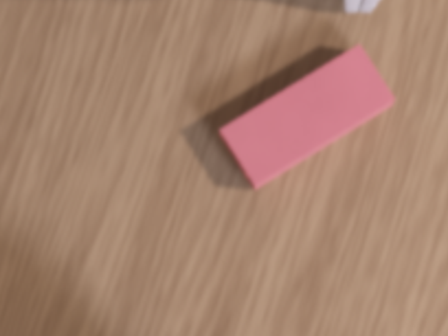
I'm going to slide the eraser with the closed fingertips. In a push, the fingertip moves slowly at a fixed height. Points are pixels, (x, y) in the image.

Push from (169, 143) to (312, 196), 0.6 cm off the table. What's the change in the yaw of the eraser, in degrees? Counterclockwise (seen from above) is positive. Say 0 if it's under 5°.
41
